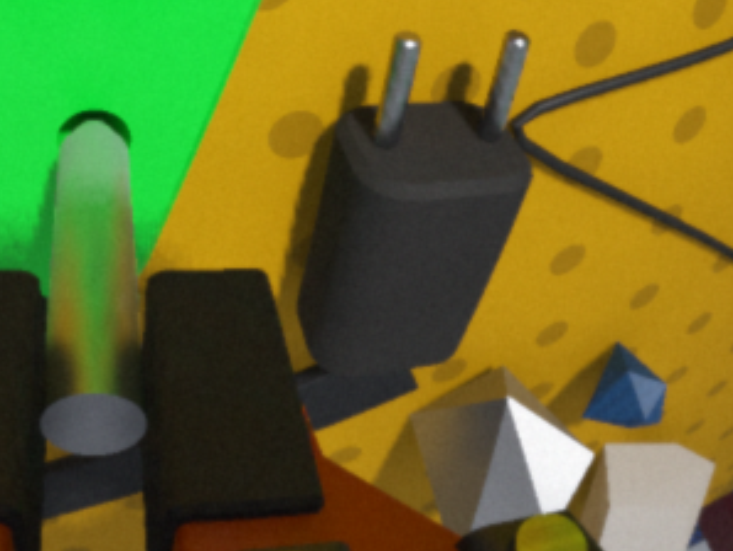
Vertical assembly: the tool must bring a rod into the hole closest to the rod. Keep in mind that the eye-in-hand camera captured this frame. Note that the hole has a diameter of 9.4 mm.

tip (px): x=93, y=135
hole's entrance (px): x=93, y=140
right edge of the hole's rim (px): x=131, y=137
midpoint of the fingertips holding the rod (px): x=93, y=348
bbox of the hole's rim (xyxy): [56, 109, 131, 169]
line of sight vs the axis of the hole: 37°
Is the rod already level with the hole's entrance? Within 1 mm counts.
no
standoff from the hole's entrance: 3.3 mm
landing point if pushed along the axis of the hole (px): x=92, y=118
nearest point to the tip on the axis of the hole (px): x=94, y=156
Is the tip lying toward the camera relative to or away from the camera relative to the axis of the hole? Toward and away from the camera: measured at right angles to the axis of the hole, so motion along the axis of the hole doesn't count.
toward
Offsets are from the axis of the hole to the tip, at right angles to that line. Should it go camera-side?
No.
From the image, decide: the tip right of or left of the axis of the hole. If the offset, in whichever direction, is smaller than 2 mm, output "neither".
neither
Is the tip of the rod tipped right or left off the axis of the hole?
right
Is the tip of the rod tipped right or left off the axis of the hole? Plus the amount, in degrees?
right, 2°
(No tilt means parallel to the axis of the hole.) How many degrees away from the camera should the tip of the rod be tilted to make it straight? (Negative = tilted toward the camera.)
-5°
